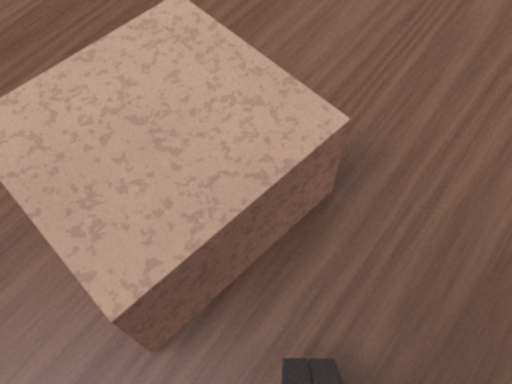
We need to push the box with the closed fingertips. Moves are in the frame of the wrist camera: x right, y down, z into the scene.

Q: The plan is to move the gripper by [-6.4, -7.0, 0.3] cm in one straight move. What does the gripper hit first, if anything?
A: The box

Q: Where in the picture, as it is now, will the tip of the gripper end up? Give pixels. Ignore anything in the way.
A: [49, 91]

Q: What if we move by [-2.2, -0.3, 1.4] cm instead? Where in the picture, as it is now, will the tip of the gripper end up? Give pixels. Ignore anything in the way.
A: [219, 350]
